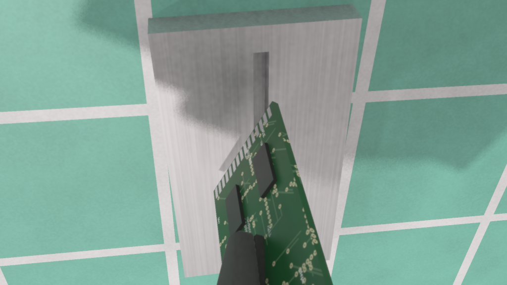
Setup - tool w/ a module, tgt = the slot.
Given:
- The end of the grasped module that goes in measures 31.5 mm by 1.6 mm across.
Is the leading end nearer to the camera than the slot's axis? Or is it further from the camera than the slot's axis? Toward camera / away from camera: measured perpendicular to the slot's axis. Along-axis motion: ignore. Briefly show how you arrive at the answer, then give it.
Leading end at (243, 149), slot at (261, 111)
Gap along the axis ≈ 6.2 mm
Pushed straight in, it lands at (240, 133)
Its miss has a component of 17.9 px further from the camera
Scale that way ≈ 3.08 px/mm
Offset = 17.9 / 3.08 = 5.8 mm
Answer: further

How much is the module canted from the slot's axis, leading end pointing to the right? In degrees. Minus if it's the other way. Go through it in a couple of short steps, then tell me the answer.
Leading end at (243, 149)
30 mm back along its center line: (261, 241)
If it were straight, that would be at (261, 241)
The difference has a component of 0.0 px to the right
At about 4.84 px/mm, that's 0.0 / 4.84 = 0.0 mm
Its back end leans asin(0.0 / 30) = 0° that way
Answer: 0

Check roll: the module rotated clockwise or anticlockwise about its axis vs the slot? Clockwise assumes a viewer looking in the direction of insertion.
clockwise

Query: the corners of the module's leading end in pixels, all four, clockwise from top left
(272, 100), (277, 102), (218, 192), (213, 190)

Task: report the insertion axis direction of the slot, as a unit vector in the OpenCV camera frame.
[-0.14, -0.63, 0.76]

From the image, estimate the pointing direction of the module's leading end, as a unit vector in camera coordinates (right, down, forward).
[-0.14, -0.63, 0.76]

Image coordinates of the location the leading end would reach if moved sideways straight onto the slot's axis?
(264, 125)
